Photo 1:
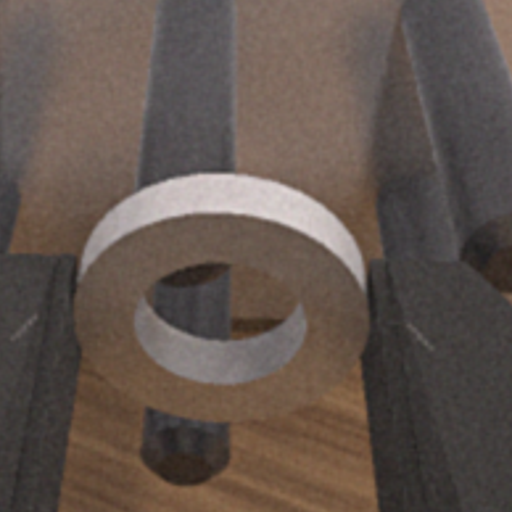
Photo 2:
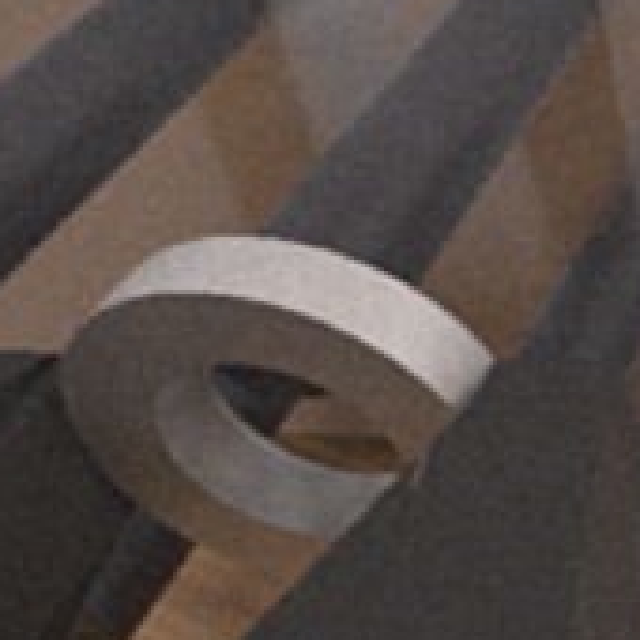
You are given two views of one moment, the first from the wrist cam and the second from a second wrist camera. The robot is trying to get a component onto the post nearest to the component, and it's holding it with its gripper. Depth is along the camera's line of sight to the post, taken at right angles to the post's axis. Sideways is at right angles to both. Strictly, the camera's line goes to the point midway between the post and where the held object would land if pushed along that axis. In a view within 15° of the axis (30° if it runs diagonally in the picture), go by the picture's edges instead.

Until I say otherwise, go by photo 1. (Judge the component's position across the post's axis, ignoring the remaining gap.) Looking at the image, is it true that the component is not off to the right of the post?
No
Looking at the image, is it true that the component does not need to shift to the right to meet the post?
Yes
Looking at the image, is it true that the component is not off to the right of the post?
No
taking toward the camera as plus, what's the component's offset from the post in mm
-1.8 mm
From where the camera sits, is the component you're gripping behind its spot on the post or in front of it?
Behind
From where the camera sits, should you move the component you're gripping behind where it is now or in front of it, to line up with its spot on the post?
In front
